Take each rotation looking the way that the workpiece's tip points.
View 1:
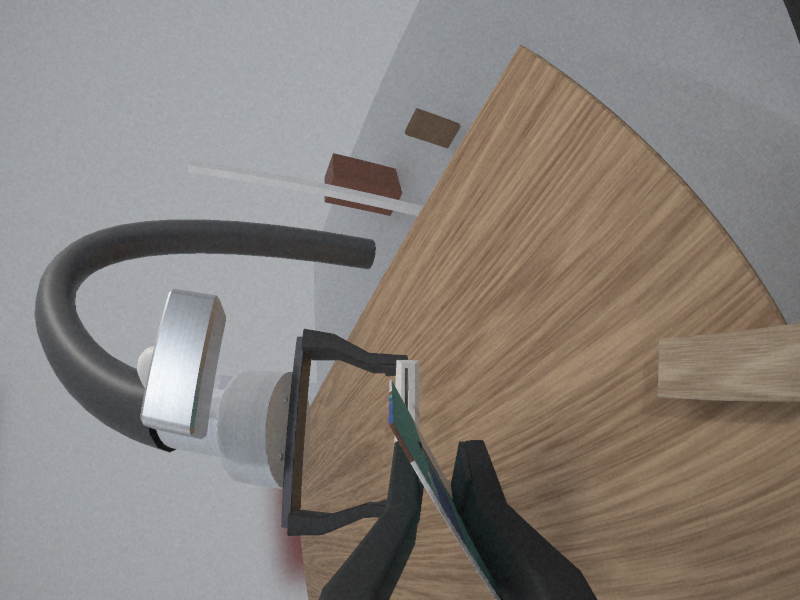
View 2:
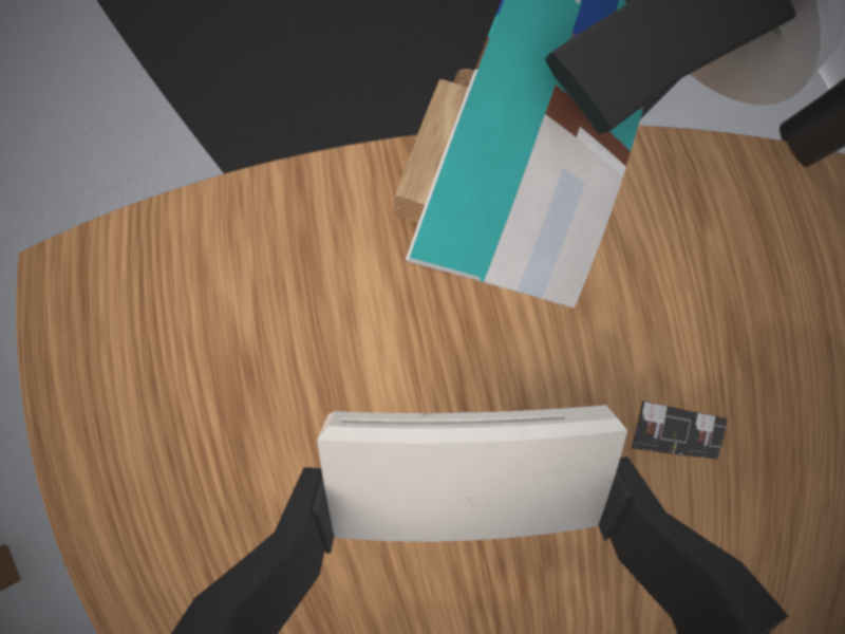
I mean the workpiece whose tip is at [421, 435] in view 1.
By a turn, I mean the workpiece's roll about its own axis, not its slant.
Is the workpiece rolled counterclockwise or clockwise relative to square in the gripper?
Counterclockwise
